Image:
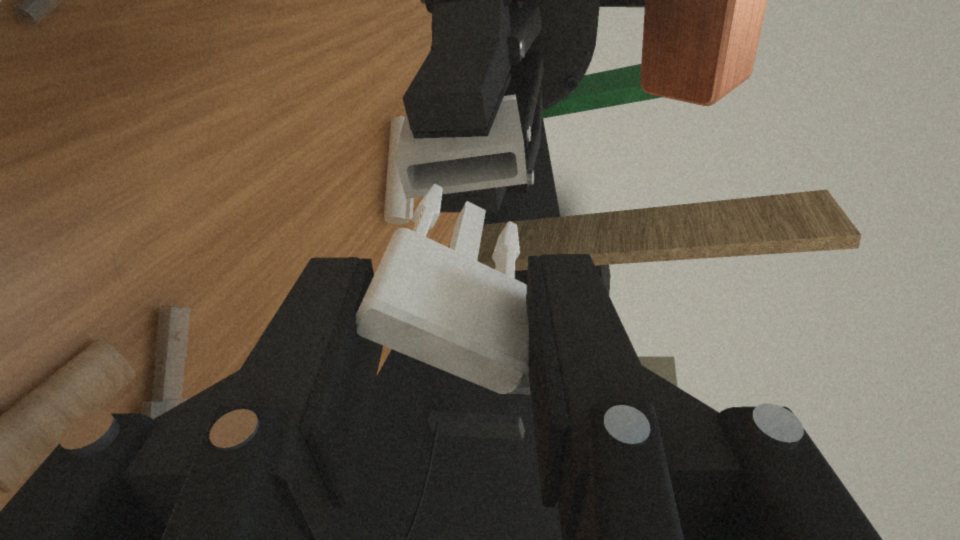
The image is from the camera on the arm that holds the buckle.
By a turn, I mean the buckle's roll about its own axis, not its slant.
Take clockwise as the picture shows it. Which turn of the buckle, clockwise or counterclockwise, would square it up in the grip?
counterclockwise

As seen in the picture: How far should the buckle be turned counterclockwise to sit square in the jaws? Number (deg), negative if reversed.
28

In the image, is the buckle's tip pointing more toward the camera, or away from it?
away

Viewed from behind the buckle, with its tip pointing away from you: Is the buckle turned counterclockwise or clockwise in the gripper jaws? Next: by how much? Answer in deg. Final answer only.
28 deg clockwise
